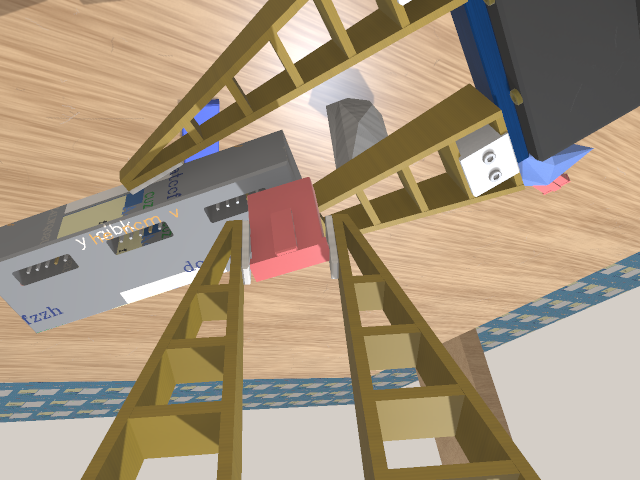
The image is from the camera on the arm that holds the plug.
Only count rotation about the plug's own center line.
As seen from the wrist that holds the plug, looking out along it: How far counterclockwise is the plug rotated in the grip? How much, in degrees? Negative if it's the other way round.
15
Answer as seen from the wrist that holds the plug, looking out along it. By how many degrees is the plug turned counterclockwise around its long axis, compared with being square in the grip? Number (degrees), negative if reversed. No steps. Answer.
15
